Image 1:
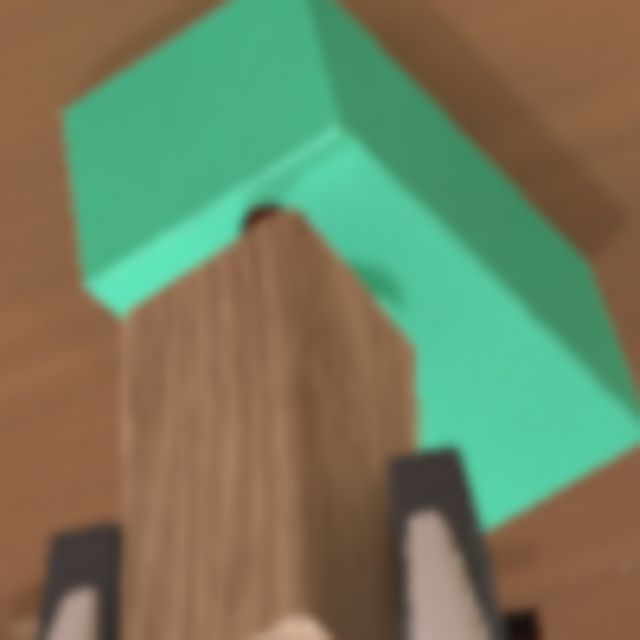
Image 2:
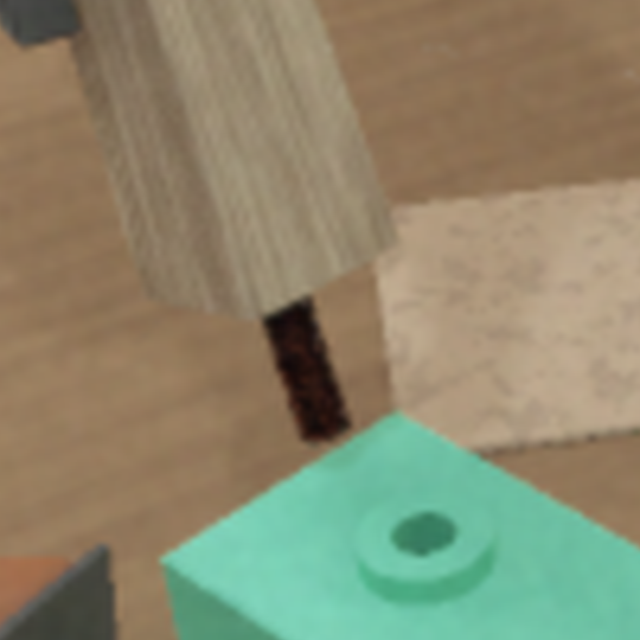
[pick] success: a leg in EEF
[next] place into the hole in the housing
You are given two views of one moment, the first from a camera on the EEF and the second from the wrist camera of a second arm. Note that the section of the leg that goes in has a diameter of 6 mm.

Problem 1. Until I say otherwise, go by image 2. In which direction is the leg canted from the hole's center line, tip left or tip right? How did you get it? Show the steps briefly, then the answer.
Tip at x=325, y=431
30 mm back along its center line: x=243, y=177
If it were straight, that would be at x=291, y=199
The difference has a component of 46.9 px left
At about 10.19 px/mm, that's 46.9 / 10.19 = 4.6 mm
Its back end leans asin(4.6 / 30) = 9° that way, so its tip points right
So: right

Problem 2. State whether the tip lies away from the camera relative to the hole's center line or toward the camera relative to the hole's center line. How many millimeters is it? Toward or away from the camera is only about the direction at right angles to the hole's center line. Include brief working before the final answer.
Image 2: tip at x=325, y=431, hole at x=424, y=534
Image 1: tip at x=267, y=226, hole at x=340, y=339
Let g be the gap along the axis, d the offset away from image 2's camera, and s the offset to the right in image 2
s ≈ -8.6 mm
In image 2 it looks 12.5 mm out along the axis: 0.76 g + 0.65 d + 0.02 s = 12.5
In image 1 it looks -12.4 mm out along the axis: 0.75 g - 0.64 d + 0.15 s = -12.4
Solving: g = 0.9 mm, d = 18.4 mm
So: 18.4 mm away

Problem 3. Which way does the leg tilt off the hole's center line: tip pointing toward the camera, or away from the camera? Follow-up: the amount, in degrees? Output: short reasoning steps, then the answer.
If it were straight, the leg would be seen about 52° from end-on
It's seen about 67° from end-on
Its back end leans 67 - 52 = 15° away from the camera, so its tip points toward the camera
So: 15° toward
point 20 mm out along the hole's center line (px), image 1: x=377, y=491
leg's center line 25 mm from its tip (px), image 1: x=270, y=370
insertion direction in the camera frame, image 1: [-0.15, -0.56, 0.82]
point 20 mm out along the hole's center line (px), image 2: x=405, y=380
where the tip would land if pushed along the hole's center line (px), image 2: x=326, y=438
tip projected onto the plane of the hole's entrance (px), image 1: x=266, y=219

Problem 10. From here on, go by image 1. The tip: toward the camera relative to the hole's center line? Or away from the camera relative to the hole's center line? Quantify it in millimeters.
19.8 mm toward

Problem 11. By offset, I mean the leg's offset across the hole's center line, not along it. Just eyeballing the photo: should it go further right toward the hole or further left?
It should go further right.

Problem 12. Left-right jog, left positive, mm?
-4.6 mm

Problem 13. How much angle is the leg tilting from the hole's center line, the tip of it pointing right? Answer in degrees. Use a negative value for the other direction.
+6

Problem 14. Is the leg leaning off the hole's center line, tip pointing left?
no
